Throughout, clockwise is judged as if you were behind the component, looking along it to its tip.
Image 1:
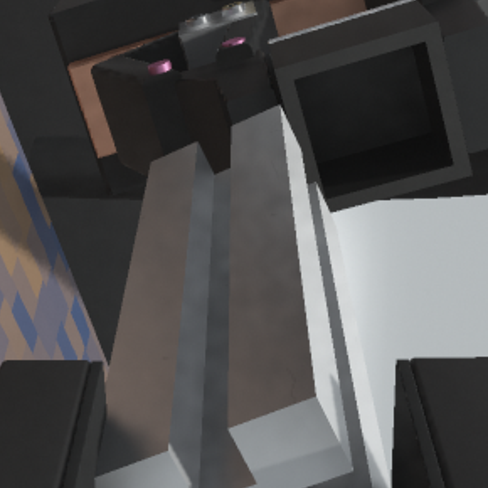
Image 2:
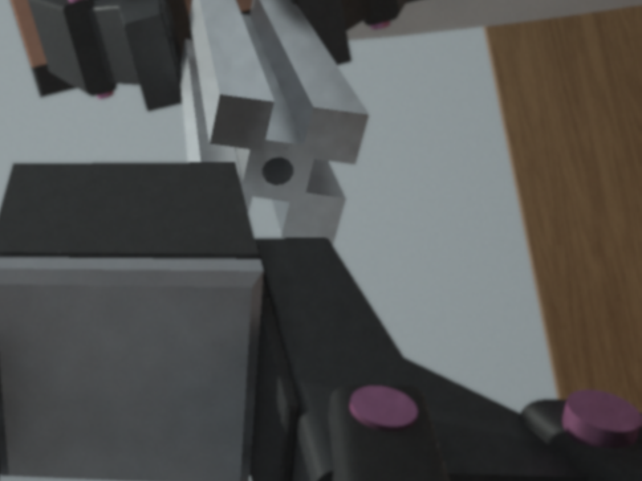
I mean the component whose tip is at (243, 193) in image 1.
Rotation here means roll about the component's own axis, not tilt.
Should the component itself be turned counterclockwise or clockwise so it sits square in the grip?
clockwise

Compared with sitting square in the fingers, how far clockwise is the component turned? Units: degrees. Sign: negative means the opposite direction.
-23

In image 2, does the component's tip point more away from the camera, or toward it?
toward
